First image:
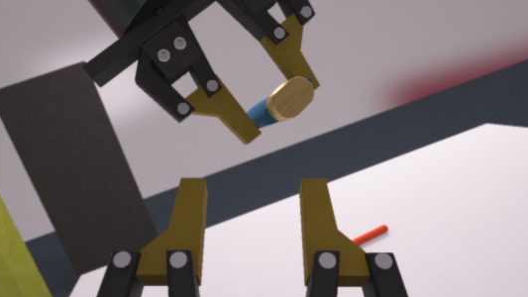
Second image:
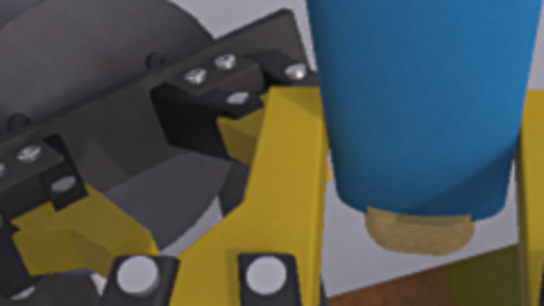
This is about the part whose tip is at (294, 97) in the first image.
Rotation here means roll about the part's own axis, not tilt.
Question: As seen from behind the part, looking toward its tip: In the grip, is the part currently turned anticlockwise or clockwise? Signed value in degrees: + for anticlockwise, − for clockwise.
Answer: -5

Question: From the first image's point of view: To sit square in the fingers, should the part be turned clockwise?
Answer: yes

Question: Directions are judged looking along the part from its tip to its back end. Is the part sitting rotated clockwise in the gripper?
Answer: no

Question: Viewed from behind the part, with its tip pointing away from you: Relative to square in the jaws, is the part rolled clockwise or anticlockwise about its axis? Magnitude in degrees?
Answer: clockwise, 5 degrees
